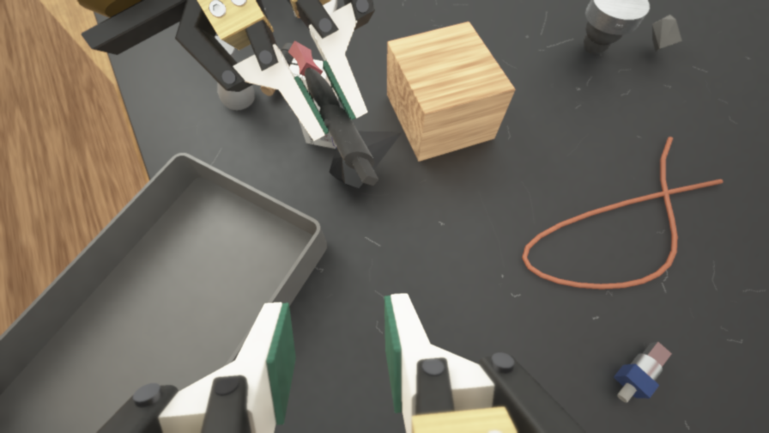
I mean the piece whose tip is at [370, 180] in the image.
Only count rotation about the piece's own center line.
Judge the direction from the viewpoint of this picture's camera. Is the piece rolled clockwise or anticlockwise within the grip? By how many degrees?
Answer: anticlockwise, 32°
